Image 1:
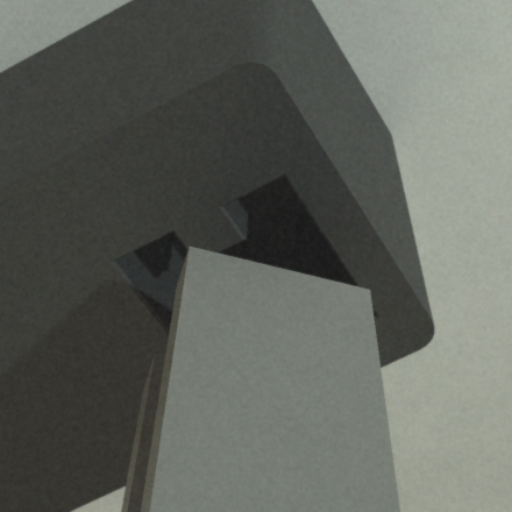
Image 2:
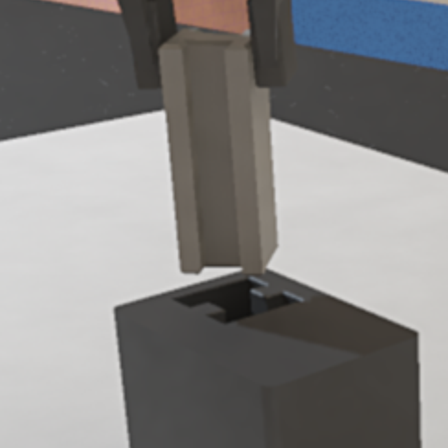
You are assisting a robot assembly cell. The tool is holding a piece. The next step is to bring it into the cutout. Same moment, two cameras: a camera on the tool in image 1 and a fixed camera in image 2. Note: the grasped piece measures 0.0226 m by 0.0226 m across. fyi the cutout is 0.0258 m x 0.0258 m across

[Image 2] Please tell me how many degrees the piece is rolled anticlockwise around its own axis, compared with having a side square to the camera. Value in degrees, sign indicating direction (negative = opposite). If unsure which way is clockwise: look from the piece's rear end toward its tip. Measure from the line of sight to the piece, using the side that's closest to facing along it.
-14
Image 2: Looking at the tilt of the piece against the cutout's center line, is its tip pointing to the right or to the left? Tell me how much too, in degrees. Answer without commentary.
0 deg
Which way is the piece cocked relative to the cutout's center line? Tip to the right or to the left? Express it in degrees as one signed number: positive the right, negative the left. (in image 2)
0
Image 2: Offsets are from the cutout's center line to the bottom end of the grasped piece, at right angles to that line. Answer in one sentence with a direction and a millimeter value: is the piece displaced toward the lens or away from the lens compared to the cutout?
It is displaced 1 mm away from the lens.
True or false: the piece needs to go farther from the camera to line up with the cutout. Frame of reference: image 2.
False
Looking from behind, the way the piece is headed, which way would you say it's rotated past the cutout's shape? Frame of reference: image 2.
Counterclockwise.
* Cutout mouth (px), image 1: (248, 290)
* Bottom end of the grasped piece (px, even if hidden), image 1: (254, 335)
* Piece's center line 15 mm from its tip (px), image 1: (251, 423)
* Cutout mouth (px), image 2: (237, 299)
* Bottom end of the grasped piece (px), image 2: (230, 262)
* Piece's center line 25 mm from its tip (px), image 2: (223, 175)
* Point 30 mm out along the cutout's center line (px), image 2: (229, 196)
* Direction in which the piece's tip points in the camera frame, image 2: [-0.01, 0.91, 0.41]
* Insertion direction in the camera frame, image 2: [-0.01, 0.91, 0.41]
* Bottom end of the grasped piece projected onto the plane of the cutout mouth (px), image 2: (233, 298)
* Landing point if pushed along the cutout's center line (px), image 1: (256, 283)
